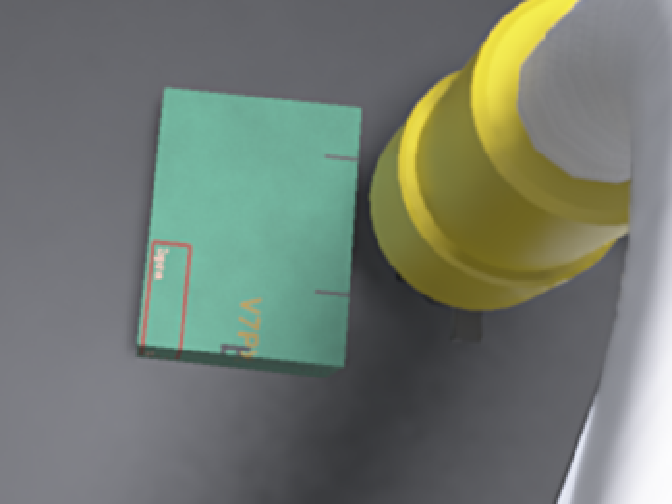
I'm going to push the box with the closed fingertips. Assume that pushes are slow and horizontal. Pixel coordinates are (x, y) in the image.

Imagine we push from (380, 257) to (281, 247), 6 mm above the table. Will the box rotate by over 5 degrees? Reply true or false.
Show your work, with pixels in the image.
In the image, it goes mostly left.
The center of mass is at (246, 235). Projected to the push's height, it's at (242, 243).
The push's line passes through the center of mass.
Pushing left, through the center of mass, slides it with almost no turn.
Answer: false
